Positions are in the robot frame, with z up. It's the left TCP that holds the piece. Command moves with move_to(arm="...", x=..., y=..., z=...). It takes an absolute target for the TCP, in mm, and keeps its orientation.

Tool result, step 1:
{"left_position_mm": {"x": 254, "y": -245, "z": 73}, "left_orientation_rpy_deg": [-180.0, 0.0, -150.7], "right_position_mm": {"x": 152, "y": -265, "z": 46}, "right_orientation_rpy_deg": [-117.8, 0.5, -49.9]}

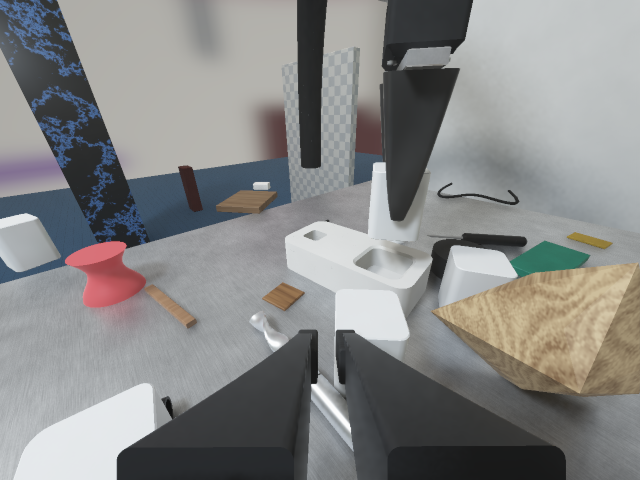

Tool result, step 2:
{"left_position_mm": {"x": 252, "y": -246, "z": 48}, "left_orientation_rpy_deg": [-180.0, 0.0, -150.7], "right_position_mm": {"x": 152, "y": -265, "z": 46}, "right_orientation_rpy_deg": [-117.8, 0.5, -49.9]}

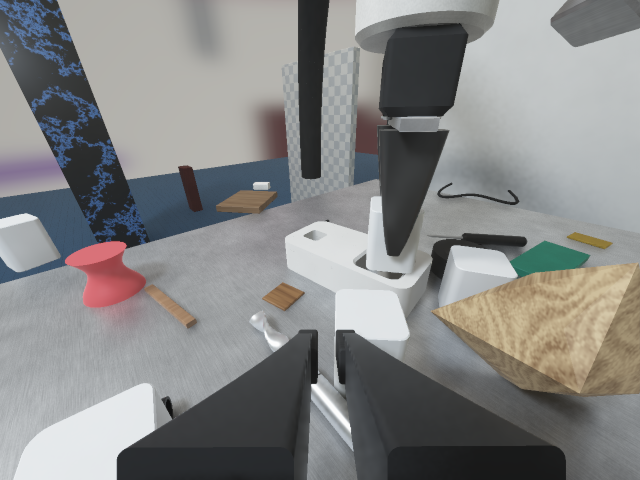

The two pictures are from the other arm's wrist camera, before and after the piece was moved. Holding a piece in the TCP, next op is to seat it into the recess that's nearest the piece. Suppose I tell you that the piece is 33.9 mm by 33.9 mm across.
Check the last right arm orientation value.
[-117.8, 0.5, -49.9]
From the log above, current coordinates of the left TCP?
{"x": 252, "y": -246, "z": 48}
